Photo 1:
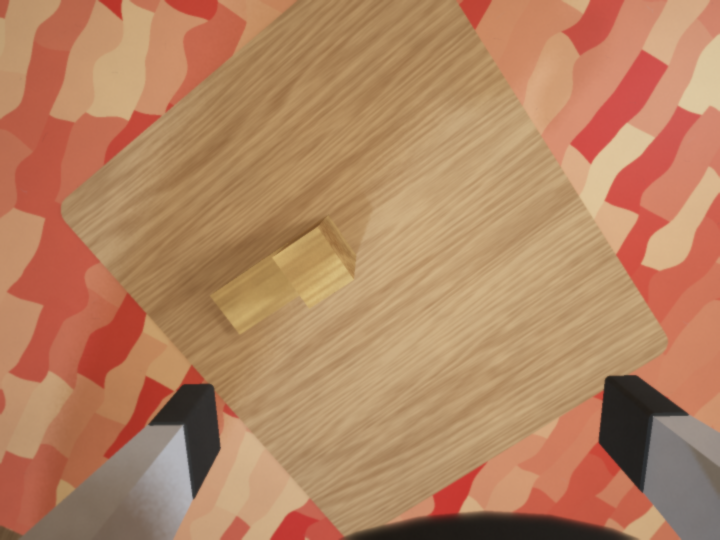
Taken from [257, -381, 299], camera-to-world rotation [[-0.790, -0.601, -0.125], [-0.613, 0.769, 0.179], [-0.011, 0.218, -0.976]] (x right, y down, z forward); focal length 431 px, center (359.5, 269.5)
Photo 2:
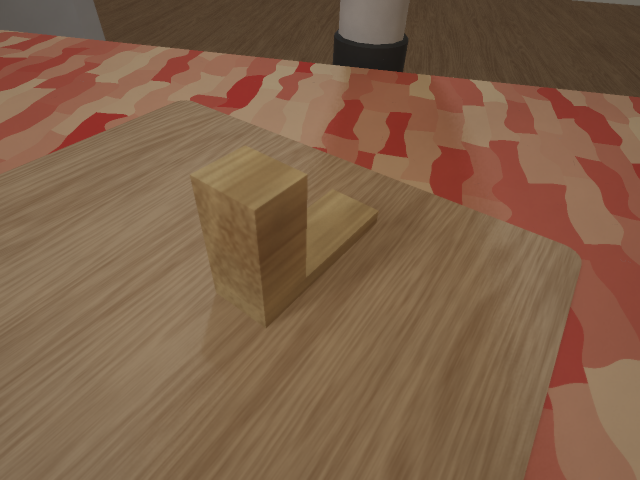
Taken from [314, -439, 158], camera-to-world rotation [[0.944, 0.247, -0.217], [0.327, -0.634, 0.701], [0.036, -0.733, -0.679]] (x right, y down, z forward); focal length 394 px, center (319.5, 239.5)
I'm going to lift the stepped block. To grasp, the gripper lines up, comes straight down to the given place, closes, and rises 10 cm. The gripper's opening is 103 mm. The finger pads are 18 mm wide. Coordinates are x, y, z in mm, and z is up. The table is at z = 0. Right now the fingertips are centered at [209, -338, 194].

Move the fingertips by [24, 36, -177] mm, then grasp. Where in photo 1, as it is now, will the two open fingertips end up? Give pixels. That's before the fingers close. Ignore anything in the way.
[246, 292] and [397, 288]

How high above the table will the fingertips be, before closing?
17 mm

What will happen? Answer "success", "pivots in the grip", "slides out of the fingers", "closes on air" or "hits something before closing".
slides out of the fingers
